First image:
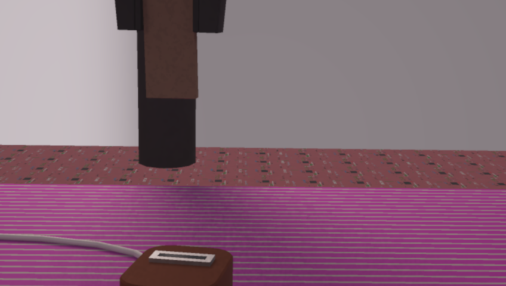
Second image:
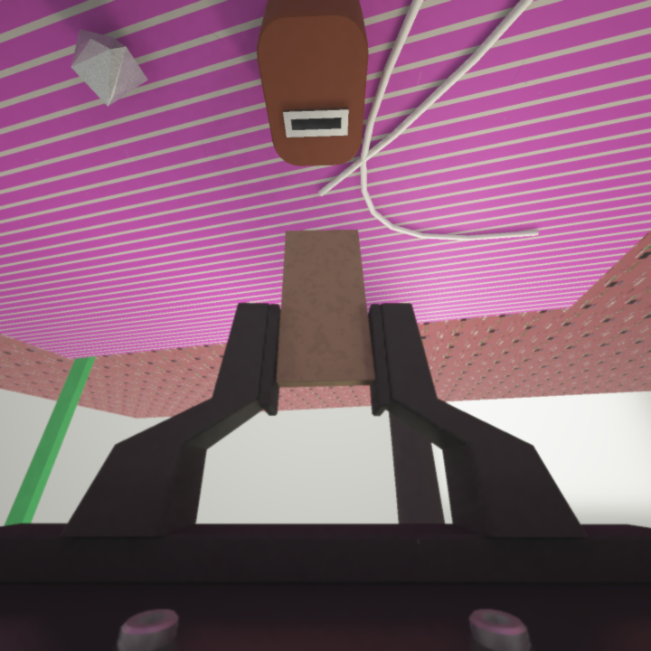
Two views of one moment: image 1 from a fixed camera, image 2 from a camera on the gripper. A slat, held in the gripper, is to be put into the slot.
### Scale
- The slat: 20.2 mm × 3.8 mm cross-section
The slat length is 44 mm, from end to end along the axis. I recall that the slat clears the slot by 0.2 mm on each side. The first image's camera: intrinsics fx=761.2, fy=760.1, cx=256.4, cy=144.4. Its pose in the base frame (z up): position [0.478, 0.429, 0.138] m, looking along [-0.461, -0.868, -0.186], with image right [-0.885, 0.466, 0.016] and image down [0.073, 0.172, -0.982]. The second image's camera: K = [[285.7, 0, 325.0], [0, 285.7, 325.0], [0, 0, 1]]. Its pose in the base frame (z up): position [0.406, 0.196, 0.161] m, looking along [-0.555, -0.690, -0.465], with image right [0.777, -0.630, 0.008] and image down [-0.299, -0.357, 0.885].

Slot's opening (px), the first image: (182, 256)
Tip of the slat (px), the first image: (172, 97)
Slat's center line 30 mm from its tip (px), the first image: (170, 21)
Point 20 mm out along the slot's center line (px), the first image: (182, 210)
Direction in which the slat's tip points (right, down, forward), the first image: [0.01, 0.98, 0.21]
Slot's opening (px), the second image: (316, 124)
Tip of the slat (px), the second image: (321, 234)
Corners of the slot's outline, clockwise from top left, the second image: (290, 119), (341, 117), (341, 128), (292, 130)
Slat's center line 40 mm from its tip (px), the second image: (325, 366)
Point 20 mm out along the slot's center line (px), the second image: (315, 153)
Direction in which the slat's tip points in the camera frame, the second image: [-0.02, -0.87, 0.49]
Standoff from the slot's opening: 67.2 mm
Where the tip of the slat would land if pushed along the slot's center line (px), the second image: (321, 109)
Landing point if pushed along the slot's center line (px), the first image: (173, 260)
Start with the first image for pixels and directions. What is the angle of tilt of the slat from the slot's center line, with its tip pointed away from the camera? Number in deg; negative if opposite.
1
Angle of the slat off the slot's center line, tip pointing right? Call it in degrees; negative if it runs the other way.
1
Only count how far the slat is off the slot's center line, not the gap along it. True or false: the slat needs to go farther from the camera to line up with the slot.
True
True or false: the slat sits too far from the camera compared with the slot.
False
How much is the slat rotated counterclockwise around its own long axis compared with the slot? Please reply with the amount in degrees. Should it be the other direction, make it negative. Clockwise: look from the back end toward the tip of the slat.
-2
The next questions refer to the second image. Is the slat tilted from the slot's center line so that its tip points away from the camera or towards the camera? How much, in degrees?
Away, 2 degrees
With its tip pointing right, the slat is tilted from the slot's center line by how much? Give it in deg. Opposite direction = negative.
-1
